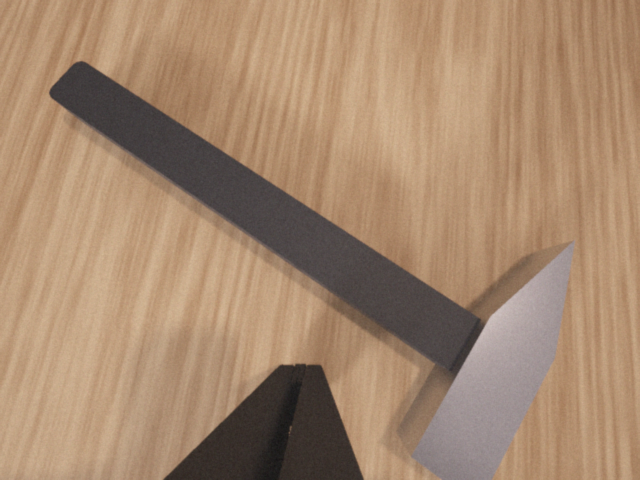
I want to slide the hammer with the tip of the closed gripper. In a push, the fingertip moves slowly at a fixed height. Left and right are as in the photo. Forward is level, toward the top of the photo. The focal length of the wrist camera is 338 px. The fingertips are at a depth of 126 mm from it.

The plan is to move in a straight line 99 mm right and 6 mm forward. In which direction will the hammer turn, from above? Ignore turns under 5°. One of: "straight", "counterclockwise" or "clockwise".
counterclockwise
